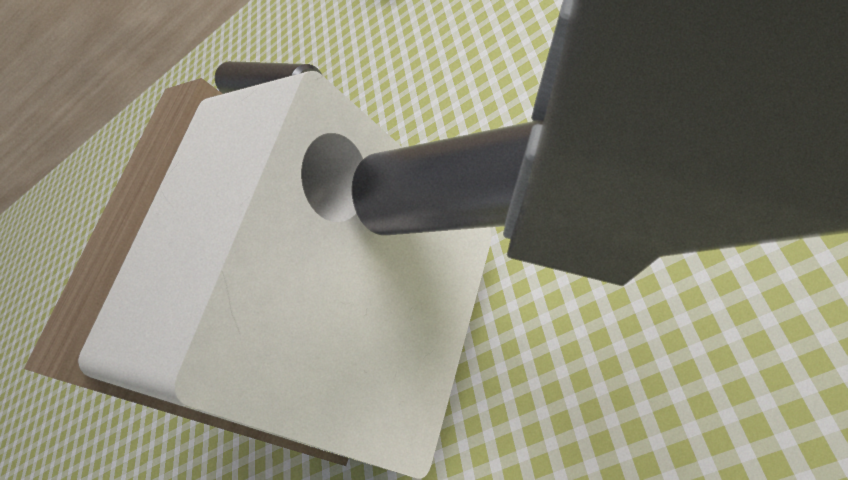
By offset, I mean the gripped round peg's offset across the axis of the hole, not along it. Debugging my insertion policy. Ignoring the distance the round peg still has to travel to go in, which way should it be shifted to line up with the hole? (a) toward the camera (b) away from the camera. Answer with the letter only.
a
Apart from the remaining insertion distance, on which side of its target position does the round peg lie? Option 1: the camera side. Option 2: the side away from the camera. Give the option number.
2
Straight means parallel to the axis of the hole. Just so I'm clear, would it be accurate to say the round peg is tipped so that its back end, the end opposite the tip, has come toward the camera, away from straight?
Yes
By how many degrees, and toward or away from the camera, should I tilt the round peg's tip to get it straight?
2 degrees, toward the camera.
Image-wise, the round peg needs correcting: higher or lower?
Higher
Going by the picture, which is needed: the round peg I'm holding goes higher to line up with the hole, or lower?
higher
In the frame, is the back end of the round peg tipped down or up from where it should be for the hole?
up
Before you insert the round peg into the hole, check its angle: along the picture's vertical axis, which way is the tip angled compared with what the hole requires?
Down
